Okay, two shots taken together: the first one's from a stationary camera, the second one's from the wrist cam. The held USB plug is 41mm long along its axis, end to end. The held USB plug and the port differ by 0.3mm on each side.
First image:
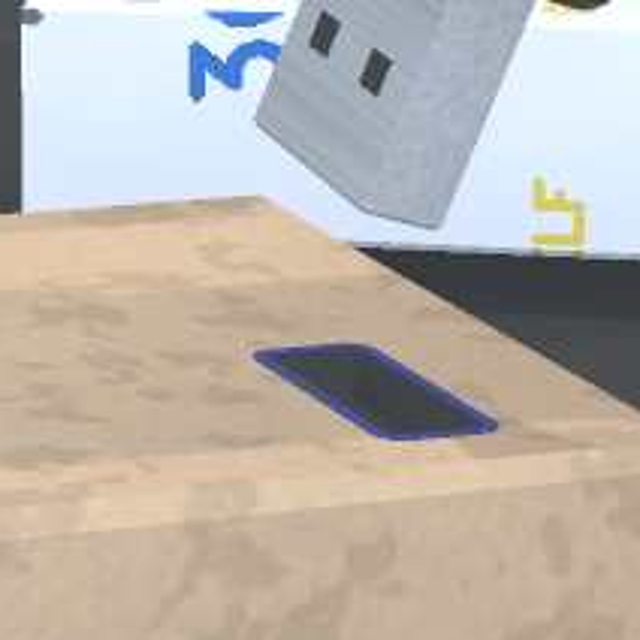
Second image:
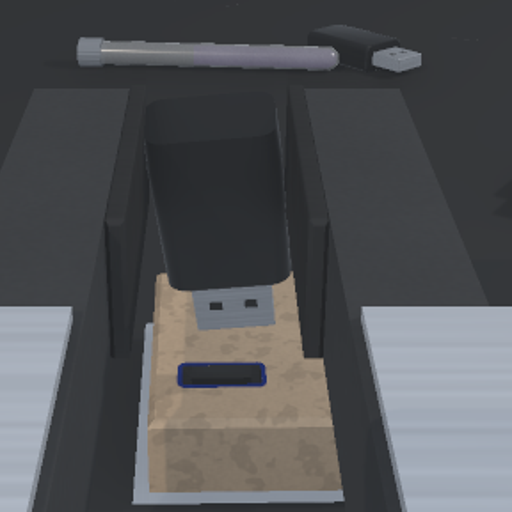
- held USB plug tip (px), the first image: (343, 177)
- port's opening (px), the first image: (373, 390)
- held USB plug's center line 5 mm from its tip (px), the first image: (384, 78)
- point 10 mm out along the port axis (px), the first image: (392, 185)
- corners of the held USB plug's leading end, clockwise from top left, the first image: (249, 122), (327, 142), (441, 234), (360, 213)
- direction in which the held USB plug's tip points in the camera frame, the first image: [-0.34, 0.88, 0.34]
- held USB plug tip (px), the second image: (236, 317)
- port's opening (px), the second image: (221, 374)
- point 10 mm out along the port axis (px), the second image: (221, 321)
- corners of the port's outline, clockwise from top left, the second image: (182, 365), (260, 364), (262, 384), (181, 385)
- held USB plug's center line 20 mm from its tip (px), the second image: (224, 227)
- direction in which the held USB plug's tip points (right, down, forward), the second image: [0.10, 0.75, 0.66]
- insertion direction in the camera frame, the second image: [0.00, 0.91, 0.42]
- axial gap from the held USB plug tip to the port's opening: 9.9 mm
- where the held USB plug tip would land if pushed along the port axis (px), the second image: (235, 369)
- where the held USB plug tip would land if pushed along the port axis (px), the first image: (326, 378)
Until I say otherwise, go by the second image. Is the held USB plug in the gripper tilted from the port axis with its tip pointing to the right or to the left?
right
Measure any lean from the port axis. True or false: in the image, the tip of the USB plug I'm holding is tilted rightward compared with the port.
True
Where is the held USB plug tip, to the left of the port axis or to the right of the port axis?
right
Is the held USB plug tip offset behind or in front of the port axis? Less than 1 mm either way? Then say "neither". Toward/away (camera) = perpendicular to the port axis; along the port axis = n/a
behind
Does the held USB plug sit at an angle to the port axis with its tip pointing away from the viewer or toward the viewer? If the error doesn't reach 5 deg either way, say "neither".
away
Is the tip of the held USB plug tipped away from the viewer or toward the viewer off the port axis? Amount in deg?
away, 17 deg
